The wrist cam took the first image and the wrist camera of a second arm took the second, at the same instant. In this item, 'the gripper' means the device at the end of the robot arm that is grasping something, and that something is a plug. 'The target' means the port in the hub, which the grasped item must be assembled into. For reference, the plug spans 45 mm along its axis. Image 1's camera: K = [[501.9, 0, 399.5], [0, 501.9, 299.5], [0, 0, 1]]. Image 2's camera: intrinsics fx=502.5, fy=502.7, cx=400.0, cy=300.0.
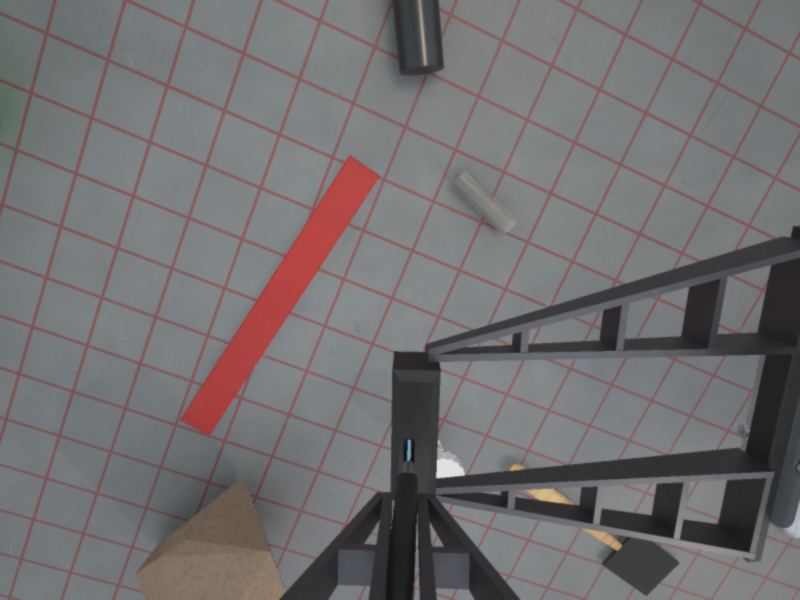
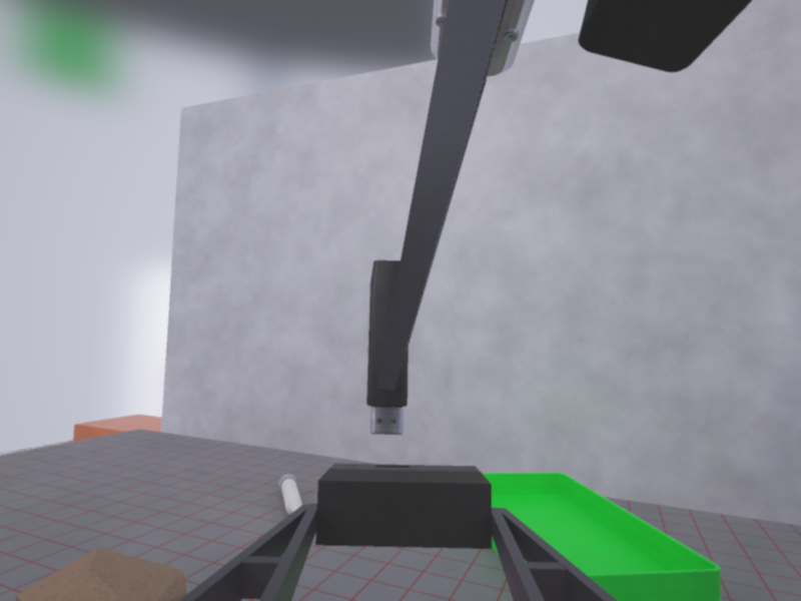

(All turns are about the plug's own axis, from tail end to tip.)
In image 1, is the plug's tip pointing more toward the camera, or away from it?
away

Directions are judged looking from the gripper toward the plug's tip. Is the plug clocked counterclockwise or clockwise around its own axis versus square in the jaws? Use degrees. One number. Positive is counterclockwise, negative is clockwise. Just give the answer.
0
